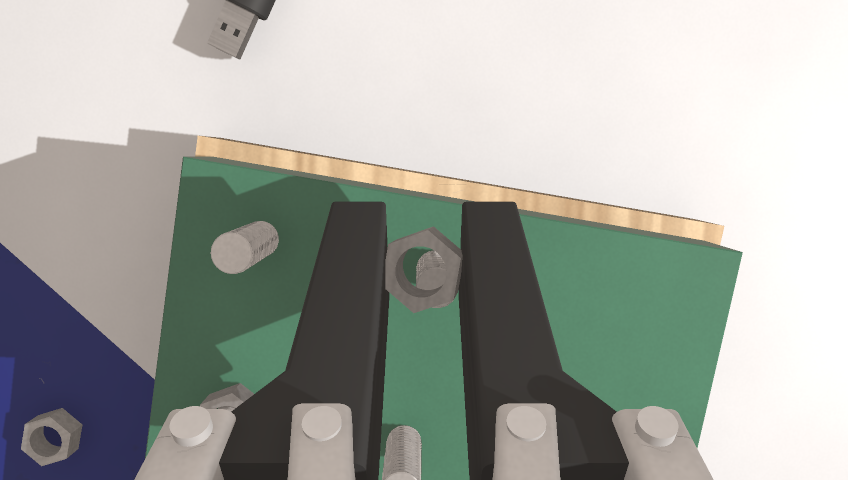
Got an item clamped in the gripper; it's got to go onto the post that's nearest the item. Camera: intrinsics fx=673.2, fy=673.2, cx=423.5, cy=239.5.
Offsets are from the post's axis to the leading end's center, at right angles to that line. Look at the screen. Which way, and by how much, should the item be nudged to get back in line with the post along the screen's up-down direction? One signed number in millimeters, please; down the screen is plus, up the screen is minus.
+4.3 mm
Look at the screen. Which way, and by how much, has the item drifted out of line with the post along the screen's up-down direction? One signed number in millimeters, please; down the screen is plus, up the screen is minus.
-4.3 mm
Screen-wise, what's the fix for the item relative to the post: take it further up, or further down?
Take it further down on the screen.
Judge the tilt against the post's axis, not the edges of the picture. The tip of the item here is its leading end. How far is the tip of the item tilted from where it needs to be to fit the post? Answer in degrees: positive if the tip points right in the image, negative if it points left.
+9.4°
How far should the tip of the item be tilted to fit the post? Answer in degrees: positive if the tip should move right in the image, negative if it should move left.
-9.4°
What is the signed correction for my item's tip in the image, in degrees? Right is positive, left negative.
-9.4°
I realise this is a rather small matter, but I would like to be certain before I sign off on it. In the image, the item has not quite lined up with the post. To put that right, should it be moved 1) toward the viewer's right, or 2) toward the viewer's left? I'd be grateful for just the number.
1
